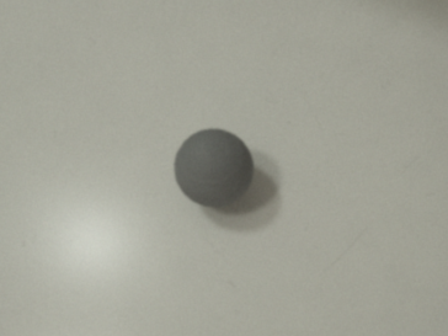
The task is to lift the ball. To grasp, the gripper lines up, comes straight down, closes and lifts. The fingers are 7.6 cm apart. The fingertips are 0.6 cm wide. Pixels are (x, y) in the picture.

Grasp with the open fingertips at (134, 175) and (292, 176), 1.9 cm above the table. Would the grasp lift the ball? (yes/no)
yes
